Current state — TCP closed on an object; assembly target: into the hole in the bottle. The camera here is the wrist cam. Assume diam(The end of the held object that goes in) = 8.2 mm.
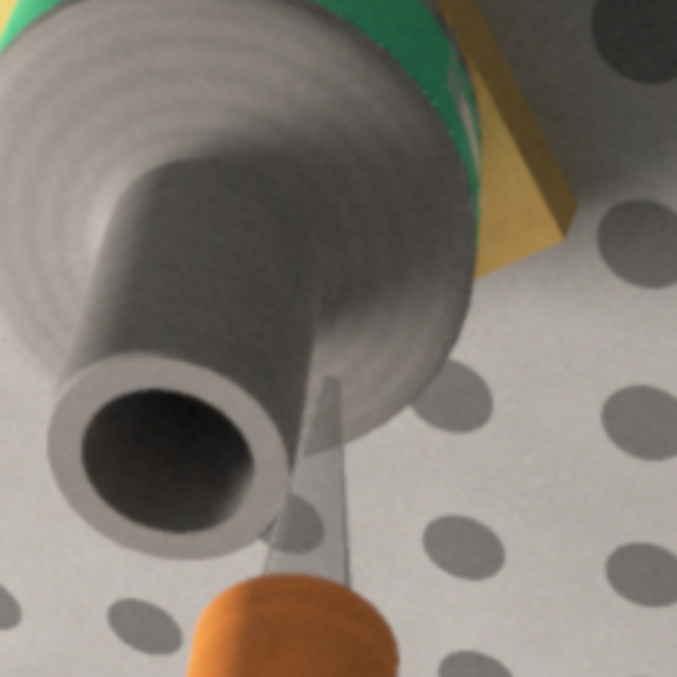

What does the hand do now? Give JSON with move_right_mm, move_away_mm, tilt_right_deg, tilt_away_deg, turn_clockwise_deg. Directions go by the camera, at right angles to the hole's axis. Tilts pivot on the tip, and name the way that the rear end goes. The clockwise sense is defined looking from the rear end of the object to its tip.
{"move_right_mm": -12.2, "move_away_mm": 14.2, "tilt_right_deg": 0, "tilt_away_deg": 0, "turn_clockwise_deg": 0}
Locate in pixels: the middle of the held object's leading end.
(330, 384)
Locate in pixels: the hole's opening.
(168, 463)
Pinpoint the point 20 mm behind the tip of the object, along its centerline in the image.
(313, 522)
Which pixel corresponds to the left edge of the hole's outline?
(81, 443)
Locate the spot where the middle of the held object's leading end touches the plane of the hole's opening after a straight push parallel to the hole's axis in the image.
(333, 361)
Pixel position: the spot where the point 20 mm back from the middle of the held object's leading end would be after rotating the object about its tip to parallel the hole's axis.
(311, 521)
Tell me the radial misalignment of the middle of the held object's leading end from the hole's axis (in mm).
18.8
